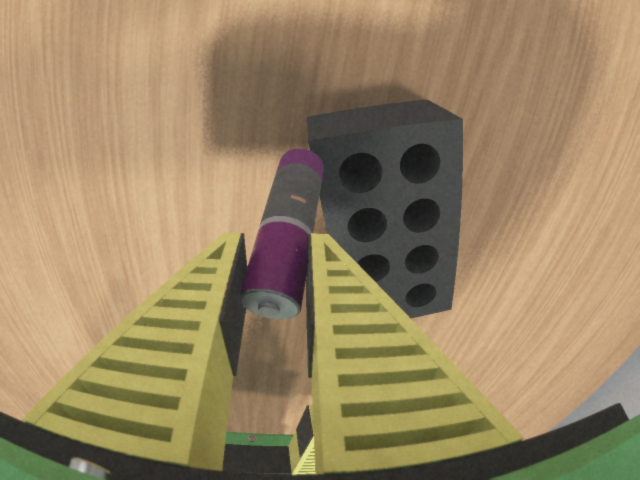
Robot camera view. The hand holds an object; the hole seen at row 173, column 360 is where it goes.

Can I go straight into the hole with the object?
Not yet. Tilt the object's back end 12 degrees right and 15 degrees towards the camera, pivoting on its tip. Move the object 18 mm right and 8 mm away from the camera. Then slide it straight in.
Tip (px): (301, 165)
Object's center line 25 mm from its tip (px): (287, 223)
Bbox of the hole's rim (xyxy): [338, 152, 382, 193]
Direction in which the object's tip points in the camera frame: [0.11, -0.78, 0.62]
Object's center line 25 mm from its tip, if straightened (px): (301, 201)
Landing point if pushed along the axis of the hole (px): (301, 163)
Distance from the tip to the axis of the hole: 20 mm
